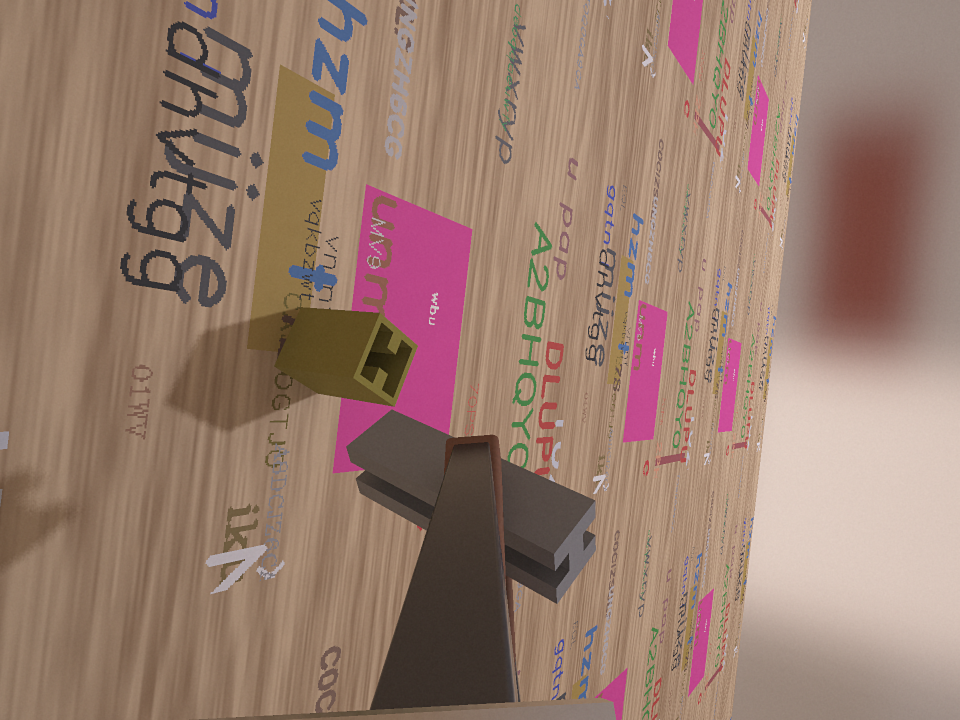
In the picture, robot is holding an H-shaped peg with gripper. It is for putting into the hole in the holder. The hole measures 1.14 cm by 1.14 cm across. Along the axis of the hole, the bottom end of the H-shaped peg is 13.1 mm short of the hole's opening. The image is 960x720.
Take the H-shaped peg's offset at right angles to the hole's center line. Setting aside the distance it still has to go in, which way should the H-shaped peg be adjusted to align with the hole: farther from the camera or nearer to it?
Farther

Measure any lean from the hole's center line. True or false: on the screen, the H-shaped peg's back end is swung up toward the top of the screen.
False

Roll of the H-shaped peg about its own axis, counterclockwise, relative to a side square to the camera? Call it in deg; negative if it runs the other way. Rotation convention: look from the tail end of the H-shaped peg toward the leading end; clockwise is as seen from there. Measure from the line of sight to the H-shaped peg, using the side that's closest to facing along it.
-34

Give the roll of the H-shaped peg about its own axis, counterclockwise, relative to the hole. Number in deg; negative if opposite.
-31

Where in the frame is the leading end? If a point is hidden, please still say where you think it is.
[375, 451]

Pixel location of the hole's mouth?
[387, 360]

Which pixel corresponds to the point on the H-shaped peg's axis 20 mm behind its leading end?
[467, 497]

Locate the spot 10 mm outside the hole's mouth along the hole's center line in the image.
[427, 365]

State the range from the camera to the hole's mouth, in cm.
13.5 cm

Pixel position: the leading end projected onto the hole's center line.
[440, 367]

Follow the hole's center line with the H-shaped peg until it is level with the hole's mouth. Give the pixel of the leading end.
[321, 439]
